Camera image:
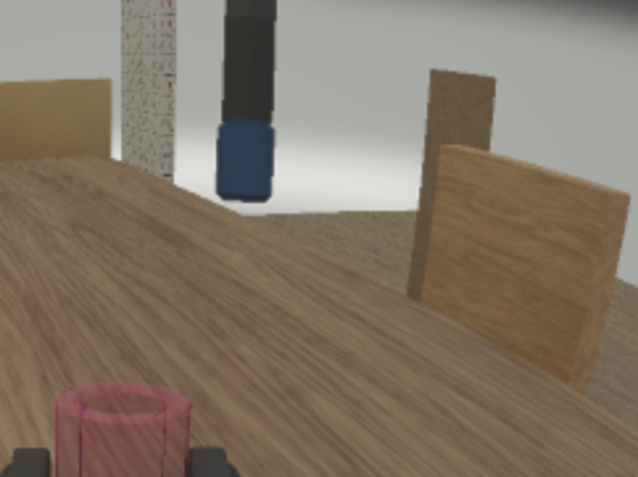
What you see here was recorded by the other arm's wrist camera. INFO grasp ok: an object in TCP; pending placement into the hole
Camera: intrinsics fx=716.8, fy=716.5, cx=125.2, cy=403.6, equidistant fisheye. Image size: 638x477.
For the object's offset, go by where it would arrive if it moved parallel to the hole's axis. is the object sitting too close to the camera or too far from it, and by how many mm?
too close to the camera, 3.2 mm
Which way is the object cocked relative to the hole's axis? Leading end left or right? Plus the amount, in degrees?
0°
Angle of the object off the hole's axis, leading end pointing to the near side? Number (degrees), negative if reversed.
0
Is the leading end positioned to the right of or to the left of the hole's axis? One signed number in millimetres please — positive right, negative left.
14.5
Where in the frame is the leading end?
(243, 202)
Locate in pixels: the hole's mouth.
(123, 398)
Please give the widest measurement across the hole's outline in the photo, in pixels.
87 px
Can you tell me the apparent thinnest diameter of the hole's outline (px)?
25 px
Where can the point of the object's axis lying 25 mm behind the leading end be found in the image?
(250, 10)
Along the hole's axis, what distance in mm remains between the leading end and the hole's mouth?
27.7 mm
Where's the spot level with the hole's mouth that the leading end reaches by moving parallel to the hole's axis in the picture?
(229, 411)
